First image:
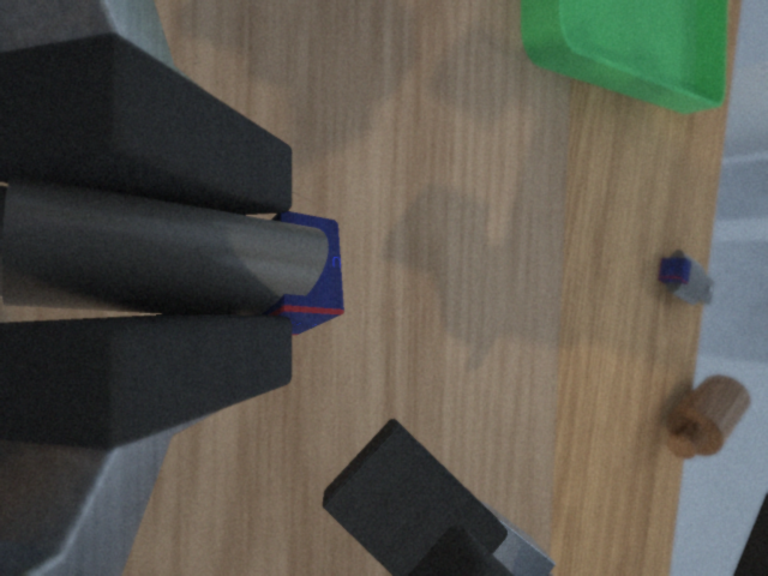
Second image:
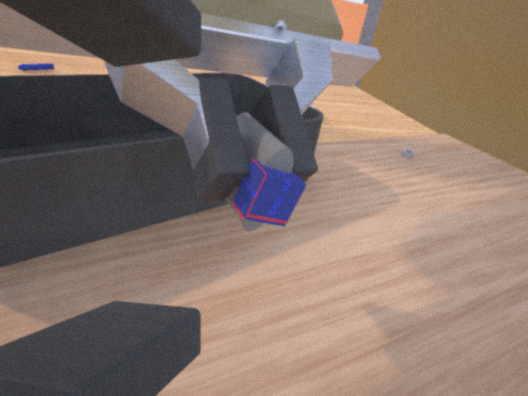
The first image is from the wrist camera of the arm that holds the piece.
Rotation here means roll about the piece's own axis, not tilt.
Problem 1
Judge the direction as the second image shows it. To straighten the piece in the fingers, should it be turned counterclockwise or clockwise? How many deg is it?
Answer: counterclockwise, 15.0 degrees
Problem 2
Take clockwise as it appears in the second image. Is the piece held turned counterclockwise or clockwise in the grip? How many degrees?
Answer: clockwise, 15.0 degrees
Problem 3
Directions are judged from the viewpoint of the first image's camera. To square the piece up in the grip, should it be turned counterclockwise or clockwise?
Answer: clockwise
